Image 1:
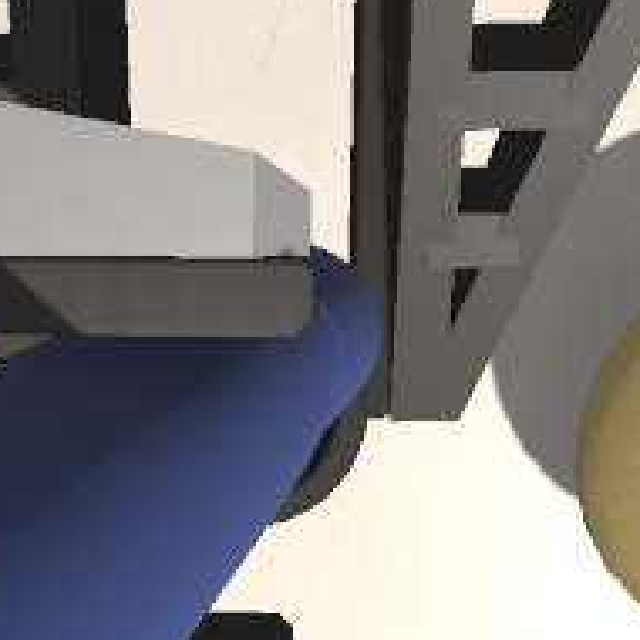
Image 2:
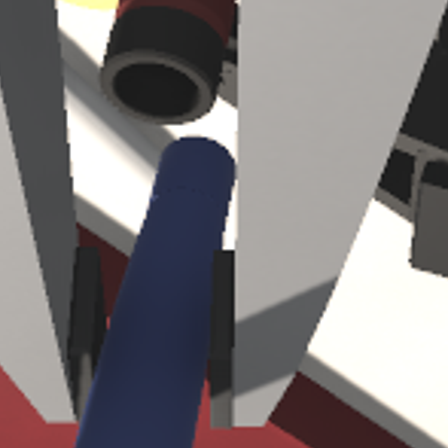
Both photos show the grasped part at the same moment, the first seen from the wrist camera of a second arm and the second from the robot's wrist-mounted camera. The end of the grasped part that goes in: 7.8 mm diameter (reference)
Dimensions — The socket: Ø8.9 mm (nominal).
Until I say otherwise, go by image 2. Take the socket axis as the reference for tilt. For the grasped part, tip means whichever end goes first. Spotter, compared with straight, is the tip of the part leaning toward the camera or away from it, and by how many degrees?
Away from the camera, 15°
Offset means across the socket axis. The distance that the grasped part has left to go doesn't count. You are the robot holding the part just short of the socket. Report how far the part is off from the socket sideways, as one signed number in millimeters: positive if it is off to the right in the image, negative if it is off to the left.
+5.7 mm
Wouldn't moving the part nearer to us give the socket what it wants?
Yes
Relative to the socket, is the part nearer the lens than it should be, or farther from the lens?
Farther
